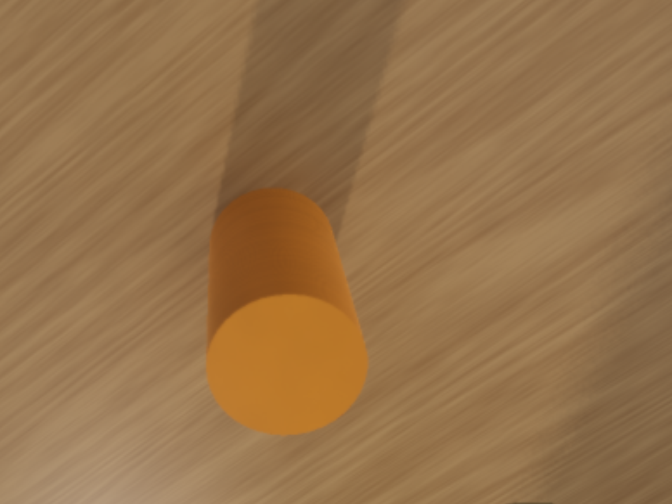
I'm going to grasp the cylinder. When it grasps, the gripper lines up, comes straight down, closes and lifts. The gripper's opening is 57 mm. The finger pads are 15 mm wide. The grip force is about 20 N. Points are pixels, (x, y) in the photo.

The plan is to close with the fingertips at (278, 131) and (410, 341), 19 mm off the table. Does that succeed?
No
